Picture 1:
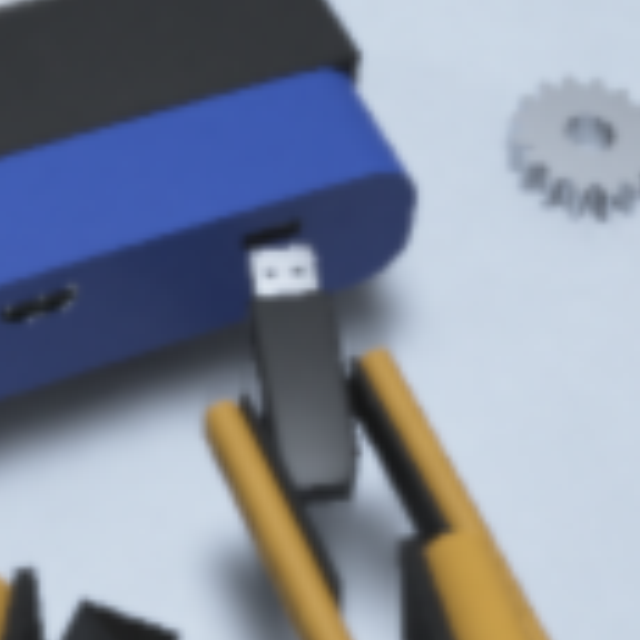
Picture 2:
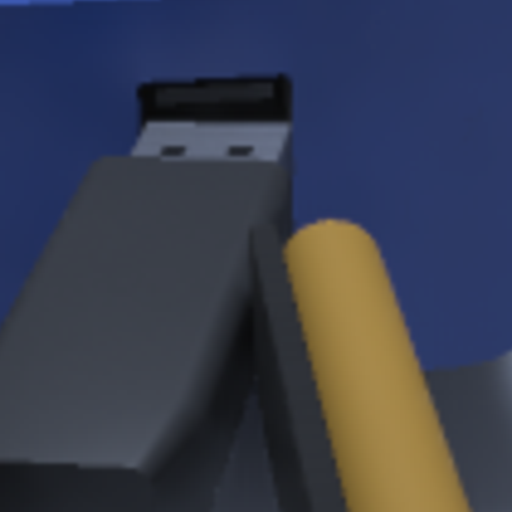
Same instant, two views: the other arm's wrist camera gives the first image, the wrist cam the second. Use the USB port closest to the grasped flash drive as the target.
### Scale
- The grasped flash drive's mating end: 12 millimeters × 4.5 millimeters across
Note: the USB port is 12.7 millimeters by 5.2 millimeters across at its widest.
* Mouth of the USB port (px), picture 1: (271, 234)
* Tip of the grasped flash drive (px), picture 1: (279, 256)
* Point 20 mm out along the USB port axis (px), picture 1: (312, 311)
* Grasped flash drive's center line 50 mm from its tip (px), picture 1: (319, 478)
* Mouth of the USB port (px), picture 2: (215, 107)
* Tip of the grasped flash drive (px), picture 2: (220, 147)
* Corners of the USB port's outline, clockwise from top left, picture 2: (136, 82), (291, 73), (292, 132), (139, 141)
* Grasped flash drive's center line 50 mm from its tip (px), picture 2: (72, 485)
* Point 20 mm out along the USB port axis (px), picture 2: (235, 207)
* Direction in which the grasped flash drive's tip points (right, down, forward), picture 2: [0.18, -0.39, 0.90]
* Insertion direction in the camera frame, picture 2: [-0.07, -0.37, 0.93]
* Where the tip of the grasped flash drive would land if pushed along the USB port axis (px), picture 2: (216, 128)
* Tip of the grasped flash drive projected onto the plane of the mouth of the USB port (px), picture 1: (271, 240)
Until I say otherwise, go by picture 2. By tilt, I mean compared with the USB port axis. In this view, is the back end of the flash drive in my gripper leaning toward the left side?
Yes
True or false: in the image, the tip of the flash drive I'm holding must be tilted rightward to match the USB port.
False
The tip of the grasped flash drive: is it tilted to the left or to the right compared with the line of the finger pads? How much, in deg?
Right, 15°
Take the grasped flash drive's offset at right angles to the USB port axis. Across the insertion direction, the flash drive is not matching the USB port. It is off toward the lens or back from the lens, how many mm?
Back from the lens, 1.9 mm.
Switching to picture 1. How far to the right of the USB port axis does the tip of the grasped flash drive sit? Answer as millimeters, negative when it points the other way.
-0.6
